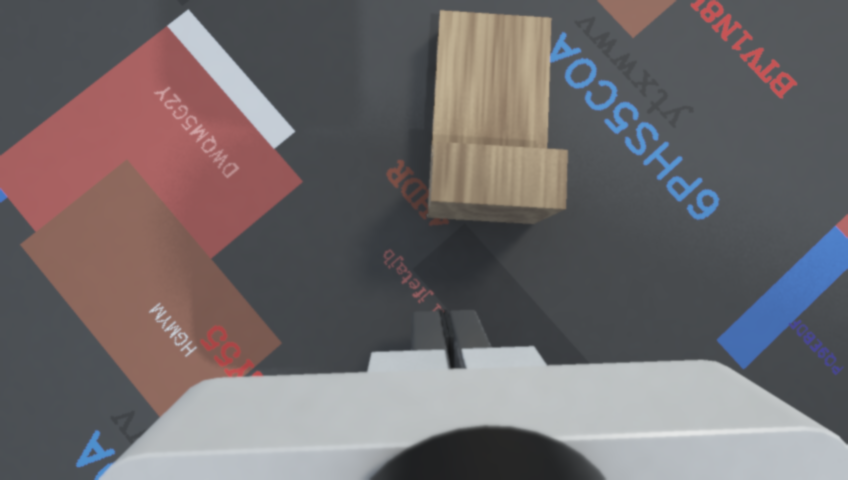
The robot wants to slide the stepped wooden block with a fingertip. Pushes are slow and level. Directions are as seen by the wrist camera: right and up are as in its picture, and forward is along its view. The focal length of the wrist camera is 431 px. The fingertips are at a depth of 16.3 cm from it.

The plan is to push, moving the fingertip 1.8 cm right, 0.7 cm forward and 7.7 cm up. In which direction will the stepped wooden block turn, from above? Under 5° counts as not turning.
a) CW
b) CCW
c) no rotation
c

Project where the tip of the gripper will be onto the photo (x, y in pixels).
(488, 139)

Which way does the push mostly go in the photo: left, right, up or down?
up

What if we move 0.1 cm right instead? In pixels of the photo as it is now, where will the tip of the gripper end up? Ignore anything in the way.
(445, 339)
